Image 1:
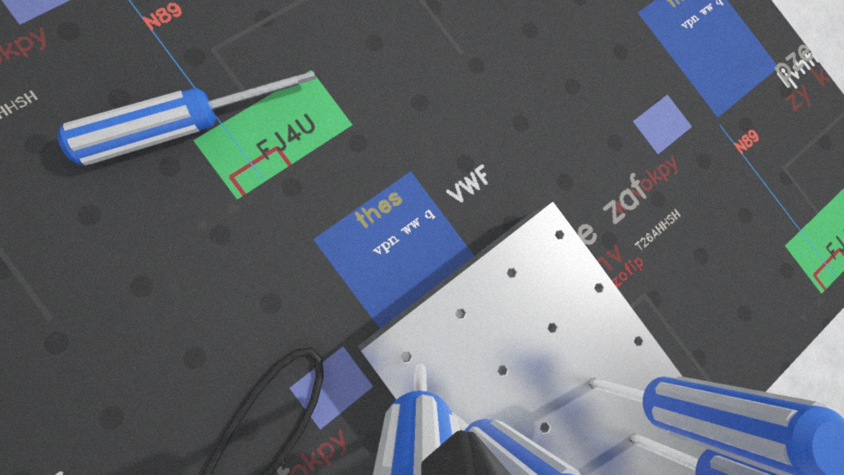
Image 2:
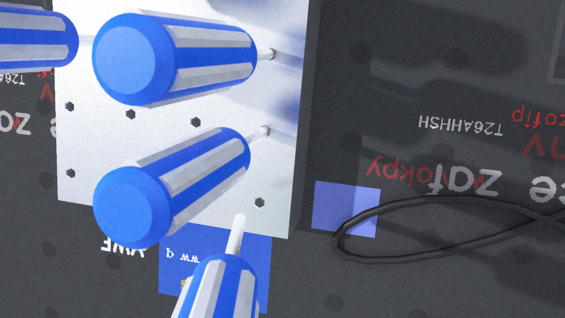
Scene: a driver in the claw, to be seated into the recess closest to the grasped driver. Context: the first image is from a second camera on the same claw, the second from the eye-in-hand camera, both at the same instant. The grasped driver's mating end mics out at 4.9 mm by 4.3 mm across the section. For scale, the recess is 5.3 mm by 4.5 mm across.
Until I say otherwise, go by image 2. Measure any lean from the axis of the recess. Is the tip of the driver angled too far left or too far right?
Too far left
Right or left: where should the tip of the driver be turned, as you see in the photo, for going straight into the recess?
right
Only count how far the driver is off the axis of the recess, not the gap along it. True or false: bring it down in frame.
True
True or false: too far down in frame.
False
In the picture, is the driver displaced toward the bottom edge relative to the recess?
No
